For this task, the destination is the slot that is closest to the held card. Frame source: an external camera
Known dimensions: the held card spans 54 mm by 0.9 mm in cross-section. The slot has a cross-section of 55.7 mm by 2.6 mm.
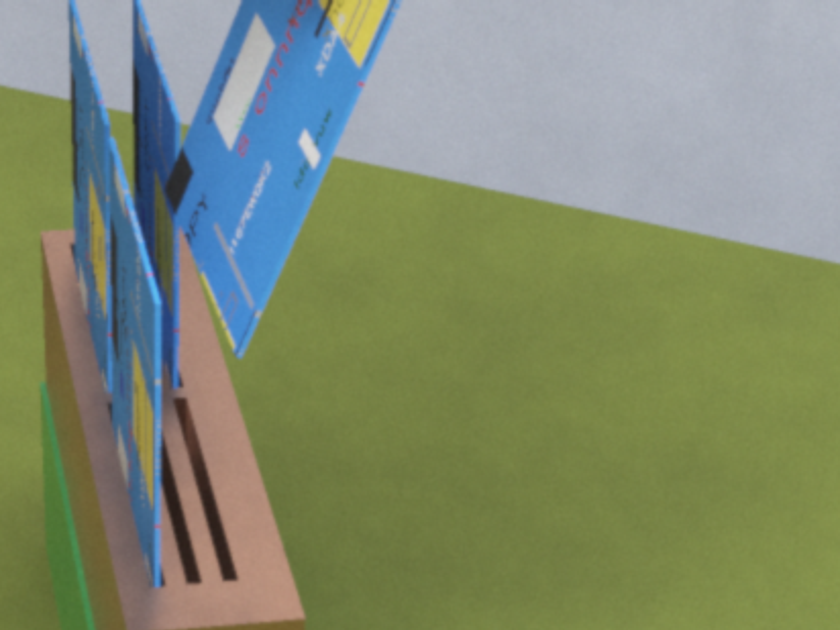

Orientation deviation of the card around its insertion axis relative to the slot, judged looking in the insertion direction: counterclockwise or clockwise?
counterclockwise

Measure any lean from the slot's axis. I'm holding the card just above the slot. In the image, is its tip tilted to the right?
No

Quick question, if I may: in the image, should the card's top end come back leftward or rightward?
It should come back 21° leftward.

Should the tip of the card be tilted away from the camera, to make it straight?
Yes

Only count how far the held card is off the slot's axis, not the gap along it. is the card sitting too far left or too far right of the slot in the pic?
too far left

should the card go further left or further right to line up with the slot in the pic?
further right
